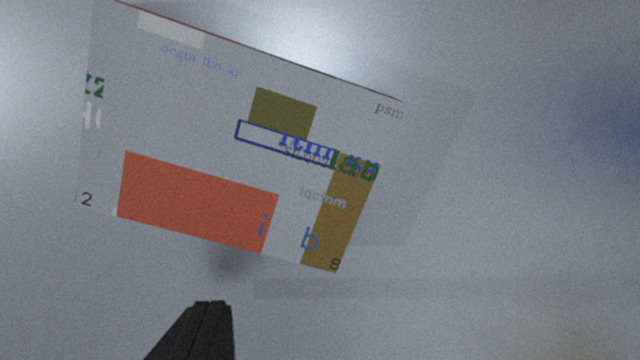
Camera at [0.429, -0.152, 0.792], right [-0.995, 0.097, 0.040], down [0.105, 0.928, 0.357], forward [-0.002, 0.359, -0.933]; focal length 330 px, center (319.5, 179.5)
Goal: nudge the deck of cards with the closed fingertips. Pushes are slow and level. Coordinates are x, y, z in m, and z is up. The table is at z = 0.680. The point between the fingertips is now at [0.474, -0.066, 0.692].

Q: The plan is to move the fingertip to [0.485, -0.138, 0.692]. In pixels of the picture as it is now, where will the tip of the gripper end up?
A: [121, 123]

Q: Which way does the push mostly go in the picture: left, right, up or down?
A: up

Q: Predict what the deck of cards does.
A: It slides, and turns clockwise by about 35° (seen from above).

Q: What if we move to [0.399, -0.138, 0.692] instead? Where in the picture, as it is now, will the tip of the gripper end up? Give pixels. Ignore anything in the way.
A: [411, 93]
